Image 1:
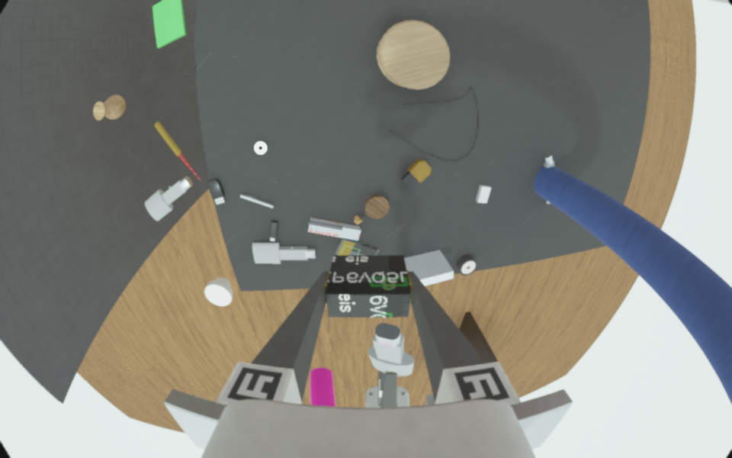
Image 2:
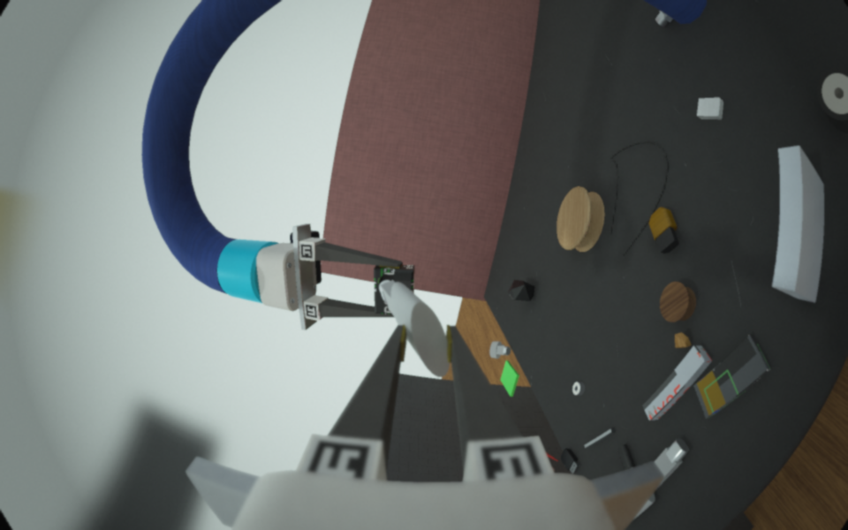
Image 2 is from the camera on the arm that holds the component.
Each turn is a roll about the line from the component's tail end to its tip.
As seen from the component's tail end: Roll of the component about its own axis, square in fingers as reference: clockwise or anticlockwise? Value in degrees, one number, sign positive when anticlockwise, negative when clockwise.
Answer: 18.4
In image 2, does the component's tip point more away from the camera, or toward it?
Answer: away
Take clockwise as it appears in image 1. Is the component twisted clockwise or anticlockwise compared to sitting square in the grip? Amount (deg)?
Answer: clockwise, 18.4°
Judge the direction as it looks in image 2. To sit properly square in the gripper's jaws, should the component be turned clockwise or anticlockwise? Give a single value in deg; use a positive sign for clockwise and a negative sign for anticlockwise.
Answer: 18.4
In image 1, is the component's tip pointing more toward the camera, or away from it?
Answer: toward
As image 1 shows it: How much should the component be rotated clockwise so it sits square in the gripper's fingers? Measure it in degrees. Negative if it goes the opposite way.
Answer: -18.4
